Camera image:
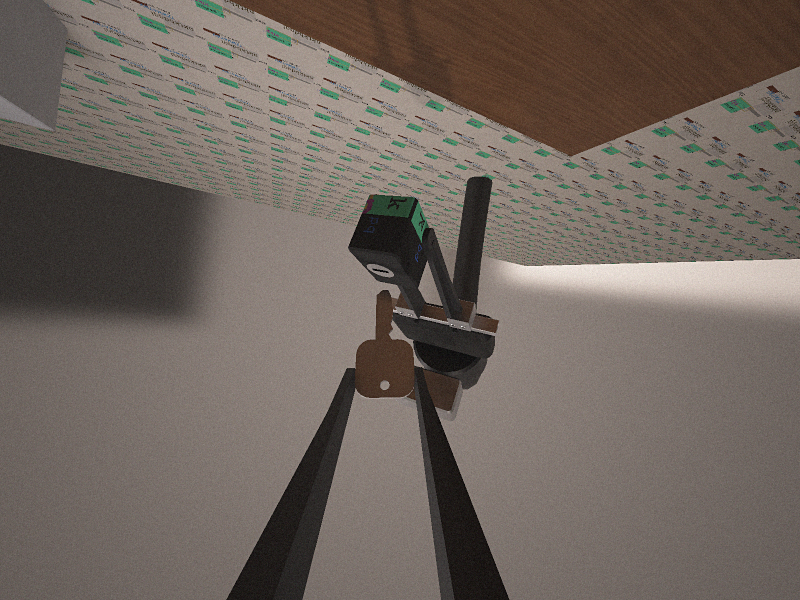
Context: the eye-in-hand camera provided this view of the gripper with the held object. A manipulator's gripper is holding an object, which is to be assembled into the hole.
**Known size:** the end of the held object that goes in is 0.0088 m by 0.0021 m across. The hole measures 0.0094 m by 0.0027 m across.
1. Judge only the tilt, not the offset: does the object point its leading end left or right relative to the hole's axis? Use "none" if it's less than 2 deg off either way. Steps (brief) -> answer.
Leading end at (385, 290)
50 mm back along its center line: (384, 394)
If it were straight, that would be at (350, 390)
The difference has a component of 32.2 px right
At about 2.28 px/mm, that's 32.2 / 2.28 = 14.1 mm
Its rear end leans asin(14.1 / 50) = 16° that way, so its leading end points left
So: Left
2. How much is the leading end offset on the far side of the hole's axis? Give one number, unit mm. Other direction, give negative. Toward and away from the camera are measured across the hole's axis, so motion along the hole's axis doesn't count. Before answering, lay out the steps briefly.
Leading end at (385, 290), hole at (380, 270)
Gap along the axis ≈ 10.1 mm
Pushed straight in, it lands at (391, 272)
Its miss has a component of 2.0 px closer to the camera
Scale that way ≈ 0.65 px/mm
Offset = 2.0 / 0.65 = 3.1 mm
So: -3.1
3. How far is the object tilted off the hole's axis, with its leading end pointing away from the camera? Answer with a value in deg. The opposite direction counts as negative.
+15
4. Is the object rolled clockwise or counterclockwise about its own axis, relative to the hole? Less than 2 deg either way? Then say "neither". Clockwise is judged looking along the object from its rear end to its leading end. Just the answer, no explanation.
Clockwise
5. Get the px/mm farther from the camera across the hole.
0.6
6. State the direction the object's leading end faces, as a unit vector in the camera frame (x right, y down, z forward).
[-0.01, -0.89, 0.45]
